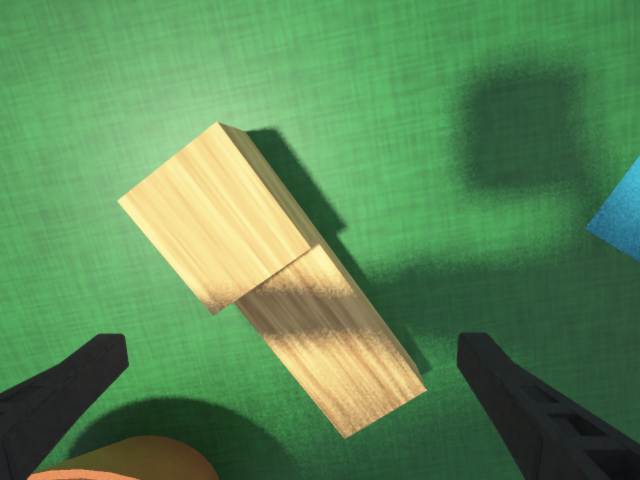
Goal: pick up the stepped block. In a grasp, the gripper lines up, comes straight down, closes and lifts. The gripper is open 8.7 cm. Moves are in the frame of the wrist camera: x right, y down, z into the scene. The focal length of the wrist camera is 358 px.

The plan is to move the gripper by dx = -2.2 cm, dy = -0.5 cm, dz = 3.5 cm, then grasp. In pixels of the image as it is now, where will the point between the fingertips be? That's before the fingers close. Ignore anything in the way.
(238, 307)

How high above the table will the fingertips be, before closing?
2.1 cm

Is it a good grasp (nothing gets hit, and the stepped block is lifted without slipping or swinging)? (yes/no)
no
